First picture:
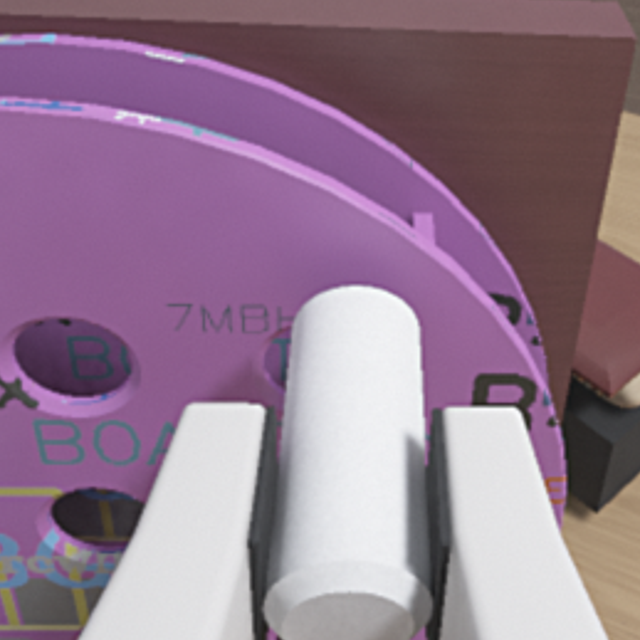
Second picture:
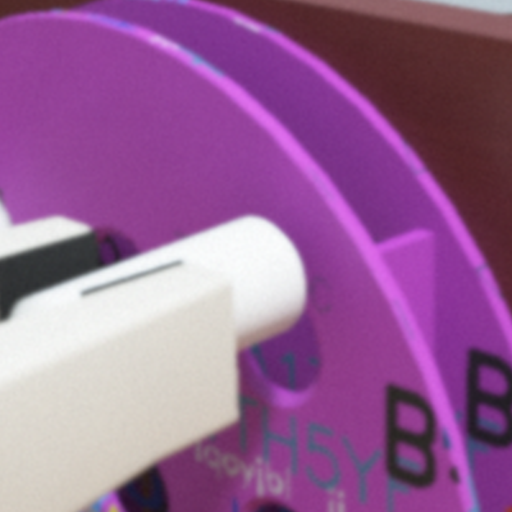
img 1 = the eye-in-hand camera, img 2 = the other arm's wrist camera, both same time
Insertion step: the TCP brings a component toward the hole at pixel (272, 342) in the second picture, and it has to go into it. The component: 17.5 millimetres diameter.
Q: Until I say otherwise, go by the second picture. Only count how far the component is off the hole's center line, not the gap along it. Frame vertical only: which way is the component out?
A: Toward the top
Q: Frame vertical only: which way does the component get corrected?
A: Toward the bottom
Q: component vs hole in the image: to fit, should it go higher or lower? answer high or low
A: low
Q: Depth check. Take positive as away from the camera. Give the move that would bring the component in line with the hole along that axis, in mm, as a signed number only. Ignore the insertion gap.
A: +11.0
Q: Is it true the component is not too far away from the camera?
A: Yes
